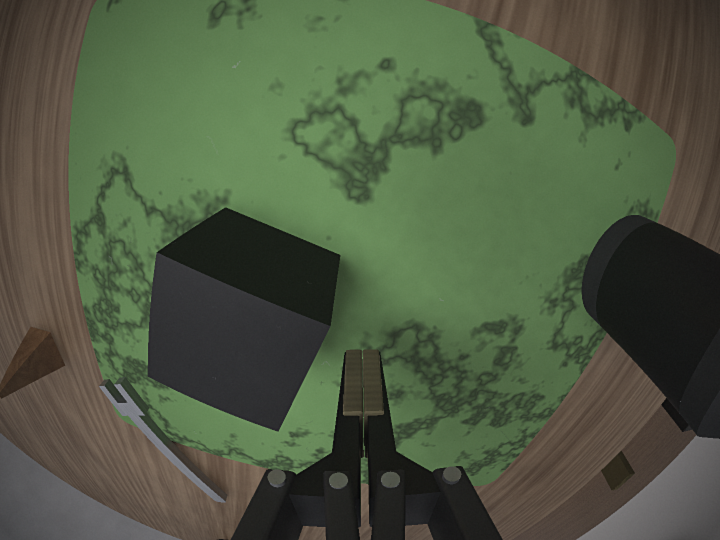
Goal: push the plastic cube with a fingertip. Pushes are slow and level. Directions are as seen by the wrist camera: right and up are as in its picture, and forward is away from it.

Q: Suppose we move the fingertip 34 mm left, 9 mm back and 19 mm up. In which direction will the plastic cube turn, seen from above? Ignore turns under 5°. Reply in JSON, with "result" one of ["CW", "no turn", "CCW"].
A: {"result": "CCW"}

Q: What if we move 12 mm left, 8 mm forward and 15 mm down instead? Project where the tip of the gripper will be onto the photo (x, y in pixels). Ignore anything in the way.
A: [334, 400]

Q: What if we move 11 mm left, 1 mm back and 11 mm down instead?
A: [333, 401]

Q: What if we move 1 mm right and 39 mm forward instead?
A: [364, 350]

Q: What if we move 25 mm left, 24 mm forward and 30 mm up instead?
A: [306, 294]

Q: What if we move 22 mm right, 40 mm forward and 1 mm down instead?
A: [404, 351]

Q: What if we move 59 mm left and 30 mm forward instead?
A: [245, 351]
